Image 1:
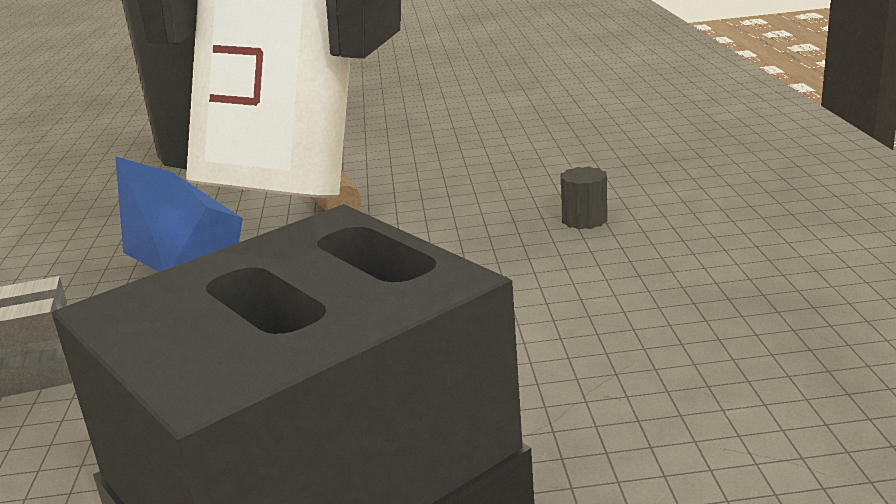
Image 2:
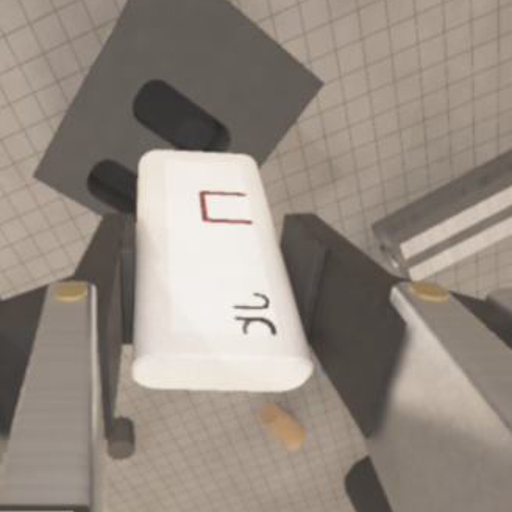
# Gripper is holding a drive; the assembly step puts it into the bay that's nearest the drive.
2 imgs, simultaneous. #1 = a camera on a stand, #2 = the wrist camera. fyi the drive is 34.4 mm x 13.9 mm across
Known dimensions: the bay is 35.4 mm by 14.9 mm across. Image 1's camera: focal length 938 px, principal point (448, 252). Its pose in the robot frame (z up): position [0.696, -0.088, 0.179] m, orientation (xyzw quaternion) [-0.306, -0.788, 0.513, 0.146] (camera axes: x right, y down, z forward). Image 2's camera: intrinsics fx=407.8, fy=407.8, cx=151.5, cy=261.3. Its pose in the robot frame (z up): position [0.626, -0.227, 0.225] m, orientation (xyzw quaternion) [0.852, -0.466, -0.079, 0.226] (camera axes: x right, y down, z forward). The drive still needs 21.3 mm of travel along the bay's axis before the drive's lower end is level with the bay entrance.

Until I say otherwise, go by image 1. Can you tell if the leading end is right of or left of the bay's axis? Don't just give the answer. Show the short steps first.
Leading end at (262, 189), bay at (263, 298)
Gap along the axis ≈ 21.3 mm
Pushed straight in, it lands at (278, 276)
Its miss has a component of 18.0 px right
Scale that way ≈ 4.6 px/mm
Offset = 18.0 / 4.6 = 3.9 mm
Final answer: right

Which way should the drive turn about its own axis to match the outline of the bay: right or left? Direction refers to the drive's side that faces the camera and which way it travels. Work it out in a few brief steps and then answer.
Across its leading end, its midline runs from (196, 181) to (330, 197)
Matched to the bay, that would run from (227, 182) to (301, 197)
So it's rolled about 31° right
Final answer: left

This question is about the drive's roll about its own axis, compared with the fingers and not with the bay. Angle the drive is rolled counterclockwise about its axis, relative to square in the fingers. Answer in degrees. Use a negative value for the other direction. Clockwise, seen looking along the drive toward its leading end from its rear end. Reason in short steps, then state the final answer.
Across its leading end, its midline runs from (196, 181) to (330, 197)
Square in the fingers, that would run from (194, 181) to (333, 197)
So it's rolled about 4° clockwise
Final answer: -4

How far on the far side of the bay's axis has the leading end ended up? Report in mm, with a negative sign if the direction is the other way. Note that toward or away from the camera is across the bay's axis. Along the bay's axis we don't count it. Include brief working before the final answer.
Image 1: leading end at (262, 189), bay at (263, 298)
Image 2: leading end at (197, 171), bay at (182, 124)
Let g be the gap along the axis, d the offset away from image 1's camera, and s the offset to the right in image 1
s ≈ 3.9 mm
In image 1 it looks 23.2 mm out along the axis: 0.89 g + 0.45 d = 23.2
In image 2 it looks 12.6 mm out along the axis: 0.21 g + 0.95 d - 0.21 s = 12.6
Solving: g = 21.3 mm, d = 9.4 mm
Final answer: 9.4

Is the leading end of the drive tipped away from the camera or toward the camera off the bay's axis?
toward

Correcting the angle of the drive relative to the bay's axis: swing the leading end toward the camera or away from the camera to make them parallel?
away

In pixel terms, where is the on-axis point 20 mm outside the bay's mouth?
(247, 213)

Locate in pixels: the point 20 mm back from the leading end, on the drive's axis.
(268, 96)

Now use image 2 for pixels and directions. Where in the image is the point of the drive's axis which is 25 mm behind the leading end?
(204, 231)

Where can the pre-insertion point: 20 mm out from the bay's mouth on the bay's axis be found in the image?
(193, 135)

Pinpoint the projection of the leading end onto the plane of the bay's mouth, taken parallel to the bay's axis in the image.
(186, 155)

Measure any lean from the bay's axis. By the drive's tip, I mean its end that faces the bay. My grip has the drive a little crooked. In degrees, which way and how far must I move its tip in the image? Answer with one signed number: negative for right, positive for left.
4°

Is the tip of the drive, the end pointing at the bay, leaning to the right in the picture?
Yes
